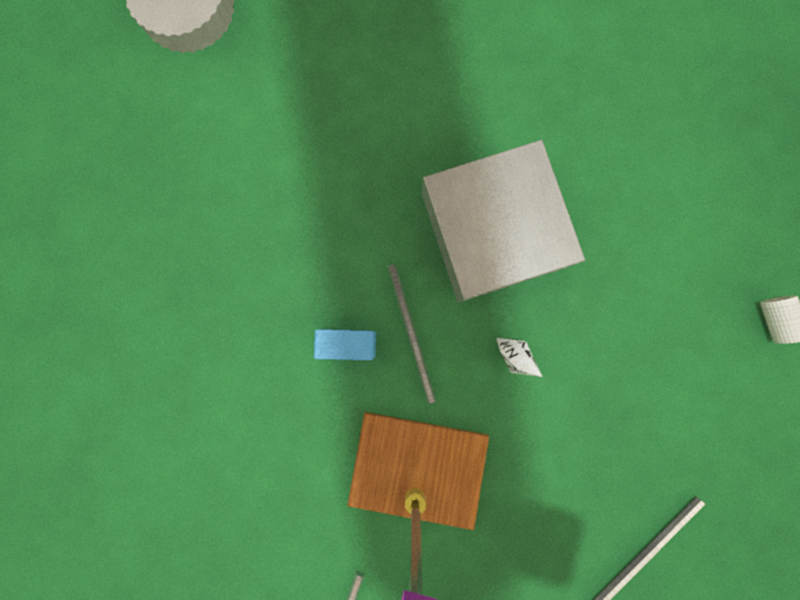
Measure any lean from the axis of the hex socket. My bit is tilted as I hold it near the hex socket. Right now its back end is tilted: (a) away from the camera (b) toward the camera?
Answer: a

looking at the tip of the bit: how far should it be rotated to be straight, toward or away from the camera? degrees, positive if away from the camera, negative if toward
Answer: +2.7°
